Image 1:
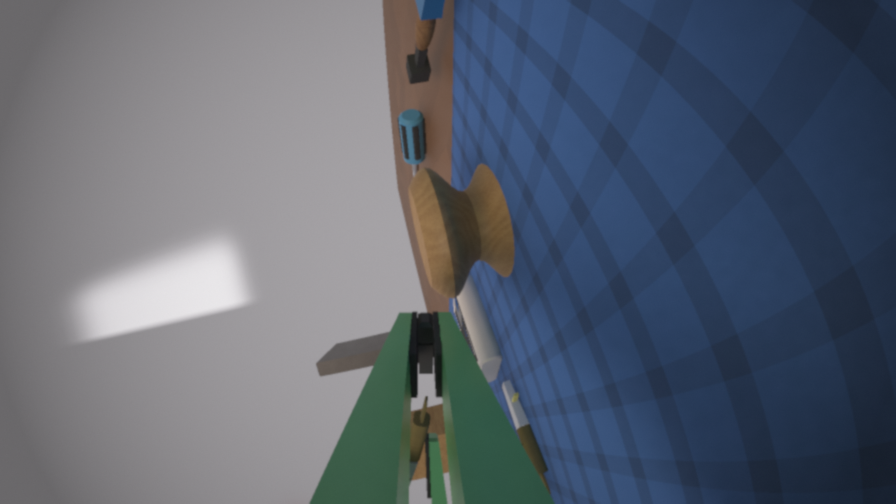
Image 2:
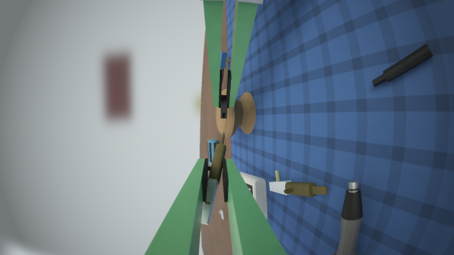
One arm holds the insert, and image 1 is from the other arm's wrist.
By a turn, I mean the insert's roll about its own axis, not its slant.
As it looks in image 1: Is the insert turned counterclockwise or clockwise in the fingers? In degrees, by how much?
4 degrees clockwise
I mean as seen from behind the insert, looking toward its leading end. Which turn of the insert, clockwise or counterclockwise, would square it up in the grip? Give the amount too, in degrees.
4 degrees clockwise
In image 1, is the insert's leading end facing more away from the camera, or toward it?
Toward
